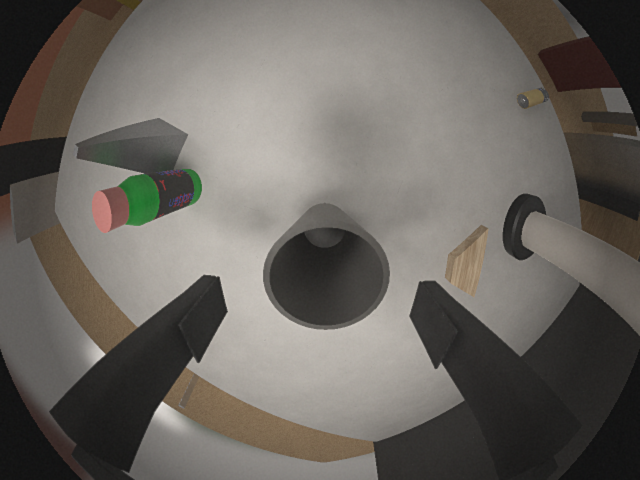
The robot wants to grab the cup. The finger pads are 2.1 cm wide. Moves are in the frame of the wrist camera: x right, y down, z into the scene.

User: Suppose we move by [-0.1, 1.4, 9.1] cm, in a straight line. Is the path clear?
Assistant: Yes.

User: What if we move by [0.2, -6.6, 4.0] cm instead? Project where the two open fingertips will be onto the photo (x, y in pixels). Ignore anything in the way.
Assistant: [252, 182] and [390, 186]

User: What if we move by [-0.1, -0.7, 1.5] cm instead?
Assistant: [233, 275] and [402, 279]
